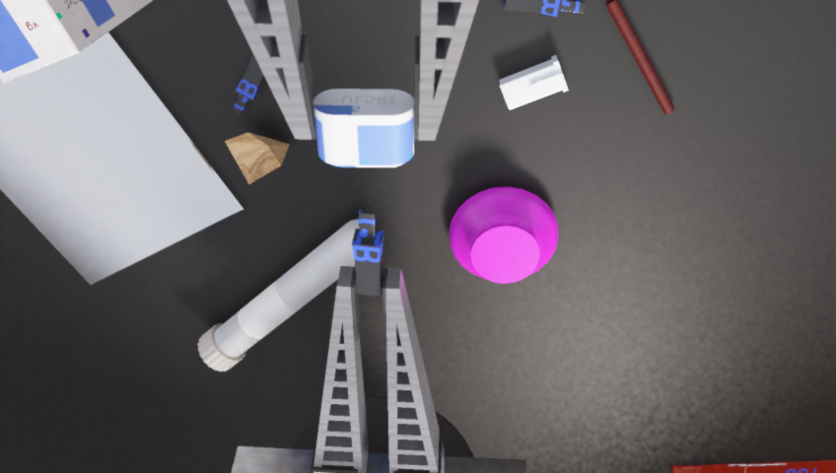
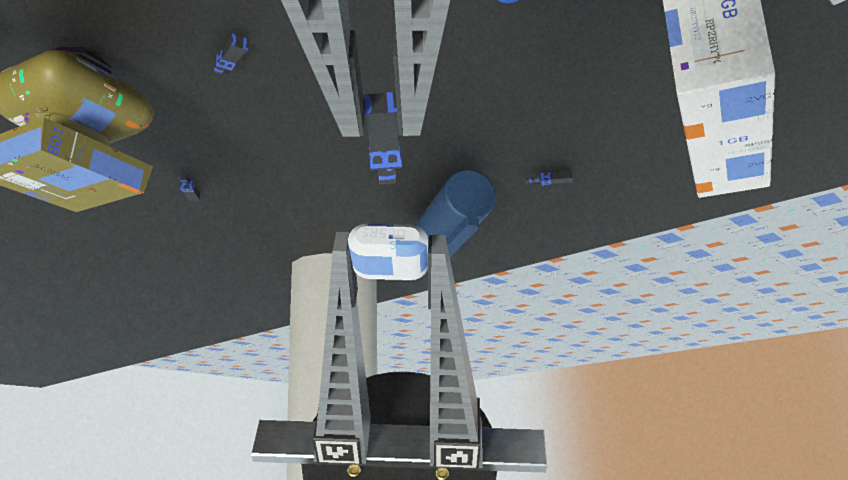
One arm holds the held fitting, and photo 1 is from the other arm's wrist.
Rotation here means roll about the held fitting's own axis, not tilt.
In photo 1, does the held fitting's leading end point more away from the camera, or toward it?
toward
